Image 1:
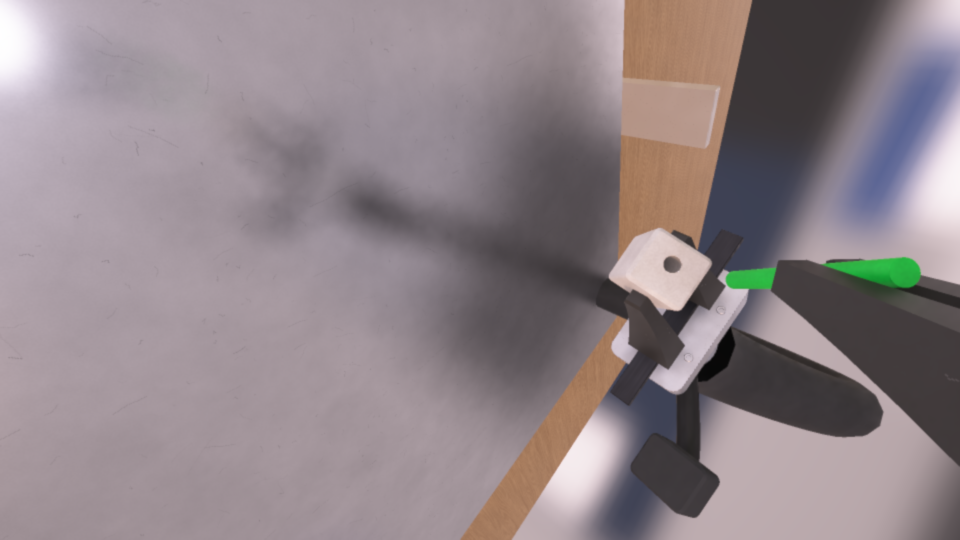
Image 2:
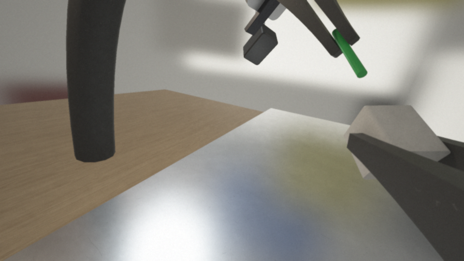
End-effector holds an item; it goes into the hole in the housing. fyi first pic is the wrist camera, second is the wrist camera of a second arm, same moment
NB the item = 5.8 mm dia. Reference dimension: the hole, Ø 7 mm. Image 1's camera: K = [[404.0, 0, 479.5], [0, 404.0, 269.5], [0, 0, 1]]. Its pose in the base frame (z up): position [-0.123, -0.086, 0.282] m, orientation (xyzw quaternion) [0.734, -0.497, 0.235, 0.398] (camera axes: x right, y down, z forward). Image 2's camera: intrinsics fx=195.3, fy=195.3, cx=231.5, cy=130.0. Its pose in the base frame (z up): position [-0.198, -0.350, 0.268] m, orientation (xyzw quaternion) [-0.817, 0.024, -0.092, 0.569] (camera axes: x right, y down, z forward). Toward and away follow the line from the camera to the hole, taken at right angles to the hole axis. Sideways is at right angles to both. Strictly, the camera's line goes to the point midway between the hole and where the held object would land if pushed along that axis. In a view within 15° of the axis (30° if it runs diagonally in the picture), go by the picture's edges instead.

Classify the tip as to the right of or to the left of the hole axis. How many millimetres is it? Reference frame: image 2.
Right, 6.7 mm
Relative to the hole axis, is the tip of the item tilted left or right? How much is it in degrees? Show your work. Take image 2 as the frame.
Tip at (362, 74)
50 mm back along its center line: (337, 34)
If it were straight, that would be at (334, 36)
The difference has a component of 3.2 px right
At about 1.59 px/mm, that's 3.2 / 1.59 = 2.0 mm
Its tail end leans asin(2.0 / 50) = 2° that way, so its tip points left
Answer: Left, 2 deg
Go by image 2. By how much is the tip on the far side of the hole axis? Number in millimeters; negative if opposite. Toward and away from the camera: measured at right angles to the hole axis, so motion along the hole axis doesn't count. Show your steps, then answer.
Image 2: tip at (362, 74), hole at (377, 120)
Image 1: tip at (734, 280), hole at (672, 264)
Let g be the gap along the axis, d the offset away from image 2's camera, and s the offset to the right in image 2
s ≈ 6.7 mm
In image 2 it looks 28.9 mm out along the axis: 0.84 g - 0.54 d + 0.02 s = 28.9
In image 1 it looks 7.5 mm across the axis (down is positive): -1.0 d - 0.04 s = 7.5
Solving: g = 29.3 mm, d = -7.8 mm
Answer: -7.8
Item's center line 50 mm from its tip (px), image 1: (883, 273)
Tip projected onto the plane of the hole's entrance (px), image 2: (386, 107)
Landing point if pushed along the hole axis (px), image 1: (693, 281)
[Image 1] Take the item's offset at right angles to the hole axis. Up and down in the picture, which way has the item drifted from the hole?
Down
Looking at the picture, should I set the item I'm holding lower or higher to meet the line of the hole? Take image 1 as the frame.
higher
